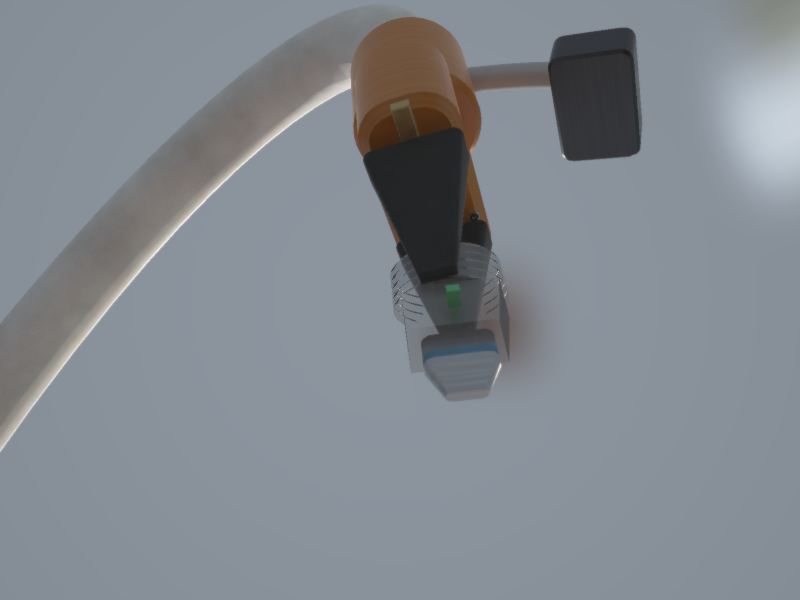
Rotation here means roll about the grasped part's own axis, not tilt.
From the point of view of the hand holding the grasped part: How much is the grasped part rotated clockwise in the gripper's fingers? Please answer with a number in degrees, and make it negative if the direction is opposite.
-11
